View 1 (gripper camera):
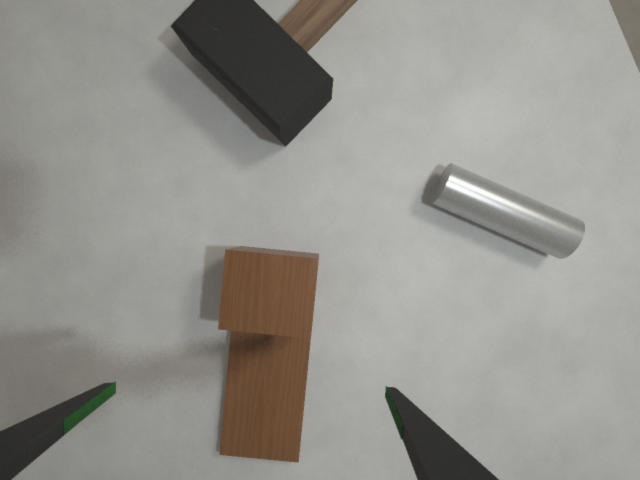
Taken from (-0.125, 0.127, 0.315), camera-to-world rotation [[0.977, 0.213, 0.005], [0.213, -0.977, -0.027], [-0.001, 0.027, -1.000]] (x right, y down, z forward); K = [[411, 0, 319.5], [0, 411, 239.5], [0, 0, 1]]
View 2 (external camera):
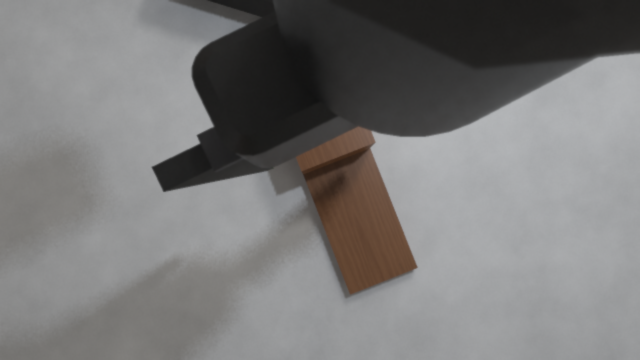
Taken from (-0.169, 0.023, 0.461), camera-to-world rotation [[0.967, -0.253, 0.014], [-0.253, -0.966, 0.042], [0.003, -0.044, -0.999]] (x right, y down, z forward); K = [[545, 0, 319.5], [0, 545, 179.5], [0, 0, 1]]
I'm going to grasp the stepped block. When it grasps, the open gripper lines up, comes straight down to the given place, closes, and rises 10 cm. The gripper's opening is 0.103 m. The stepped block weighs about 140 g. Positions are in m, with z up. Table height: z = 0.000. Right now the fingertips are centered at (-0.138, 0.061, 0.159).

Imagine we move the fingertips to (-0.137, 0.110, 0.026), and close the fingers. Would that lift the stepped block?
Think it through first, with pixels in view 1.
Open fingertips: (225, 247) and (372, 249)
Their height above the table: 0.026 m
Way in: clear.
The fingers overlap it by 0.028 m from their tips.
They only catch its edge, so the first finger pushes it aside.
Answer: No
